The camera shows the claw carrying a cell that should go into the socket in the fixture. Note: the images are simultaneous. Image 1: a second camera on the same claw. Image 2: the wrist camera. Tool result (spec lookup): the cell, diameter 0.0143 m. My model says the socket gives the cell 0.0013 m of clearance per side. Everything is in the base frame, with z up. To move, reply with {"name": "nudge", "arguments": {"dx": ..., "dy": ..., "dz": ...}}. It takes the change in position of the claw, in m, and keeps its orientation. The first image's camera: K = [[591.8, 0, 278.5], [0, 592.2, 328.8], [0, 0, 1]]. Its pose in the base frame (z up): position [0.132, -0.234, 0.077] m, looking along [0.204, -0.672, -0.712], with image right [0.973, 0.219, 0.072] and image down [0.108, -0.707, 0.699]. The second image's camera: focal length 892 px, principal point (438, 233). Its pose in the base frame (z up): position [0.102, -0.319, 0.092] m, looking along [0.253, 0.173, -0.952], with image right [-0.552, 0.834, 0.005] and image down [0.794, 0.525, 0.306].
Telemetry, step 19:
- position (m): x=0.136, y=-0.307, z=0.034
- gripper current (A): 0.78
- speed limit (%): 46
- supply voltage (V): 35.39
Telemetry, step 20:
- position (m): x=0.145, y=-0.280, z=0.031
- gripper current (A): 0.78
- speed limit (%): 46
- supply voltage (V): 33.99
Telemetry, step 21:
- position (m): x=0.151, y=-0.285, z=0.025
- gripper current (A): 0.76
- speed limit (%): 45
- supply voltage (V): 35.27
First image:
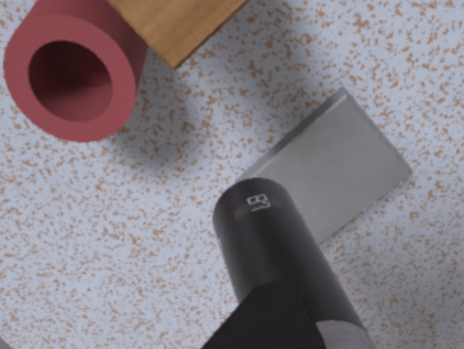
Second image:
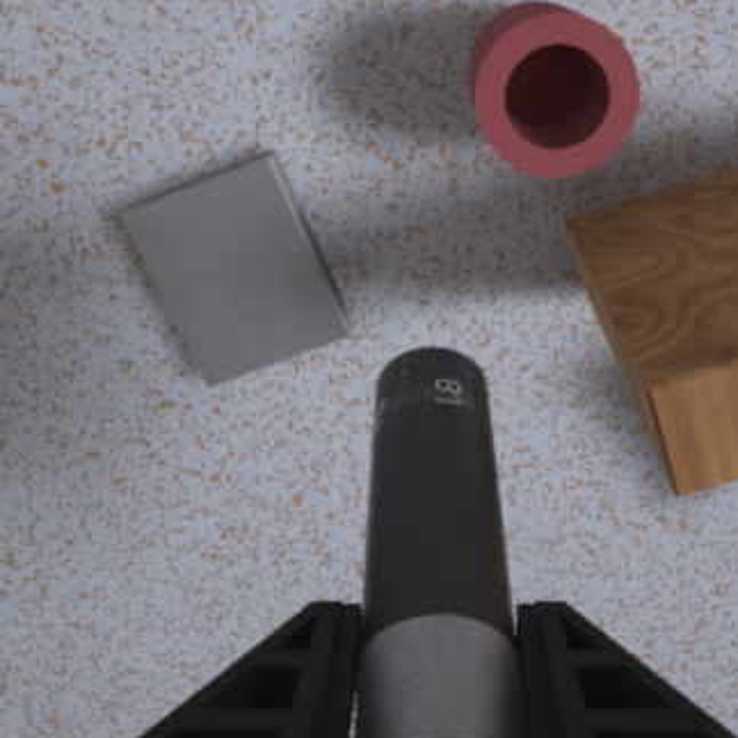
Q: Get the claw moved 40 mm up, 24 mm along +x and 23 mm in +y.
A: {"name": "nudge", "arguments": {"dx": 0.024, "dy": 0.023, "dz": 0.040}}
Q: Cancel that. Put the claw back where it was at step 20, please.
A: {"name": "nudge", "arguments": {"dx": -0.006, "dy": 0.005, "dz": 0.006}}
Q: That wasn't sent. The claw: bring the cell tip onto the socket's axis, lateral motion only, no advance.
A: {"name": "nudge", "arguments": {"dx": -0.037, "dy": 0.000, "dz": 0.000}}
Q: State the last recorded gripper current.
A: 0.76 A
